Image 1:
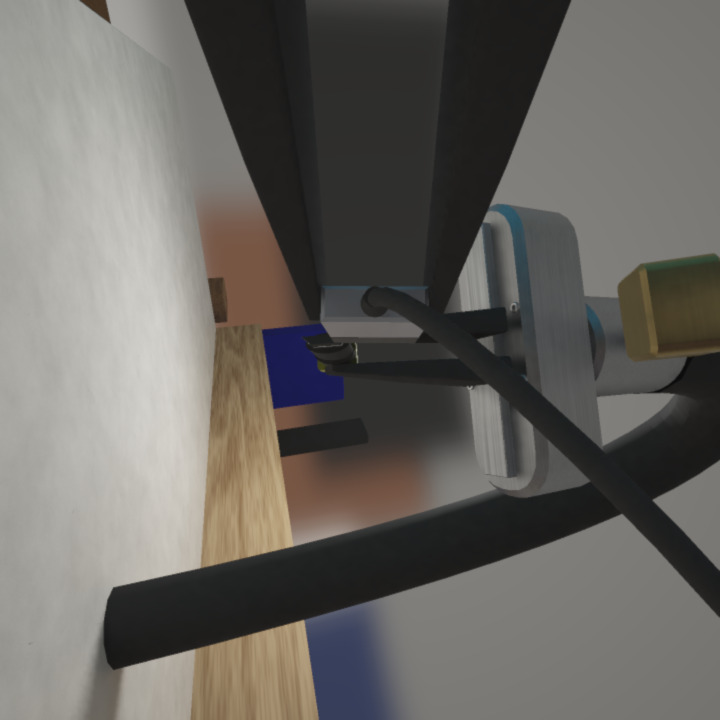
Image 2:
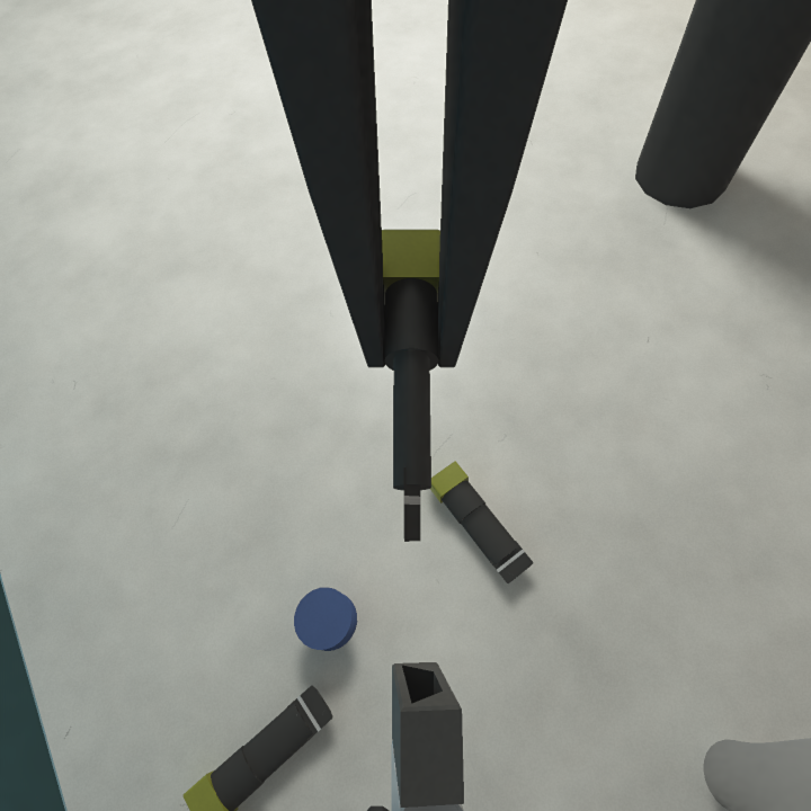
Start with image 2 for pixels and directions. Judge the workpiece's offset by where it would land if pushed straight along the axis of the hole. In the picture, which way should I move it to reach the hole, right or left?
right

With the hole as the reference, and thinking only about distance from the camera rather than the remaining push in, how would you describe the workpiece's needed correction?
Closer to the camera

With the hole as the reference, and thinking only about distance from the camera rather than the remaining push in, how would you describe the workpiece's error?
Further from the camera than the target

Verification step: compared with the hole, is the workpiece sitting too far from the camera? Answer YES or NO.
YES
